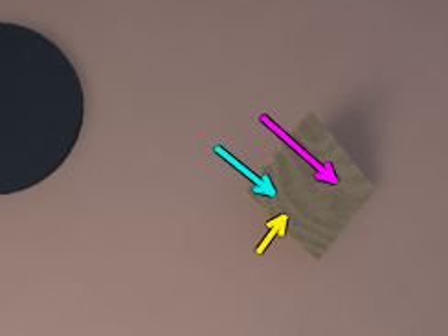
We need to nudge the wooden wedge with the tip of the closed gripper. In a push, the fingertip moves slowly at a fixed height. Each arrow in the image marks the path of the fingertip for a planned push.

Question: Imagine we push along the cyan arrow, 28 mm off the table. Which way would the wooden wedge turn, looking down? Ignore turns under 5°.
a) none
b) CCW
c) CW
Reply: b
